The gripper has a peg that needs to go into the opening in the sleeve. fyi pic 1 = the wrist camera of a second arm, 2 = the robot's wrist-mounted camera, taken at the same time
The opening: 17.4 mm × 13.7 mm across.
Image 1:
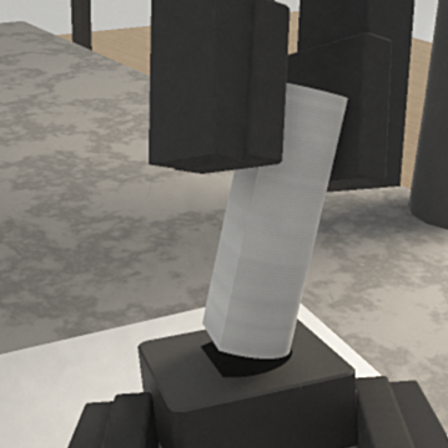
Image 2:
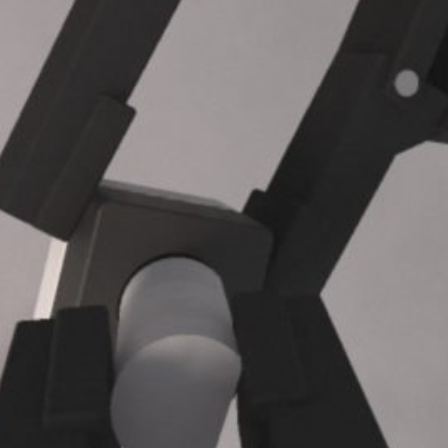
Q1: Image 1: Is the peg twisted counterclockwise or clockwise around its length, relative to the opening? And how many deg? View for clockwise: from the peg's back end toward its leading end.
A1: Clockwise, 4°
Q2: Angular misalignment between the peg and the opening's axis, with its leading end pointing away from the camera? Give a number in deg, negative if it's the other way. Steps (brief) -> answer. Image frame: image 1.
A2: If it were straight, the peg would be seen about 68° from end-on
It's seen about 74° from end-on
Its back end leans 74 - 68 = 6° farther from the camera, so its leading end points closer to the camera
Answer: -6
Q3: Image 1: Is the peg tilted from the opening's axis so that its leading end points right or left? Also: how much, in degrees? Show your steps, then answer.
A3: Leading end at x=238, y=339
30 mm back along its center line: x=277, y=161
If it were straight, that would be at x=222, y=160
The difference has a component of 55.0 px right
At about 6.36 px/mm, that's 55.0 / 6.36 = 8.6 mm
Its back end leans asin(8.6 / 30) = 17° that way, so its leading end points left
Answer: Left, 17°
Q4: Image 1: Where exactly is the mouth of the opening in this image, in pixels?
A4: x=240, y=355
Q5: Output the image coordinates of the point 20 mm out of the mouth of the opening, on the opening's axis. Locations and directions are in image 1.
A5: x=229, y=239
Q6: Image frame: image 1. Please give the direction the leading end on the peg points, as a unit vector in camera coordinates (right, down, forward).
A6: [-0.21, 0.97, 0.15]
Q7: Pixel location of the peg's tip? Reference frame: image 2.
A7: x=176, y=312
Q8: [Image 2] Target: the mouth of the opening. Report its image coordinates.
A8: x=170, y=307
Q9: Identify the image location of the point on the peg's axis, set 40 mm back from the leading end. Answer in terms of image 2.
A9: x=184, y=401
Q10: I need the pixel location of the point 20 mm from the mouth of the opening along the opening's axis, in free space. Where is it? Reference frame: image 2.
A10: x=216, y=349
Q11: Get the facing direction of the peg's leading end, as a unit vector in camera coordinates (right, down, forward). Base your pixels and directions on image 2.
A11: [-0.09, -0.09, 0.99]
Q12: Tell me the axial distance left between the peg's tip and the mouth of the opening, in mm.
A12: 2.8 mm
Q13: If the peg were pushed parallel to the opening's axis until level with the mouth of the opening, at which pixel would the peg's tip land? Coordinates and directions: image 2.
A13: x=170, y=307
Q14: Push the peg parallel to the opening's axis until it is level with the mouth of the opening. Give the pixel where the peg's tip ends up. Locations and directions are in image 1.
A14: x=240, y=355
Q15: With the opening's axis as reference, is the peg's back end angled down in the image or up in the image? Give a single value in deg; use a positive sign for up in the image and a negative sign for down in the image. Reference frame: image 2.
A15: 4
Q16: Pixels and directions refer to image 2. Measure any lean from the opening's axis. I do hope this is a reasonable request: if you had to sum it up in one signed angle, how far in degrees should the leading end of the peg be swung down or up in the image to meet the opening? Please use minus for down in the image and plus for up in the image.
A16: +4°
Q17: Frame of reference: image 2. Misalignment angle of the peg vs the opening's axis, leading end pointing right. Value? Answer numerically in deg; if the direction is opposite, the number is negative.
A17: 17
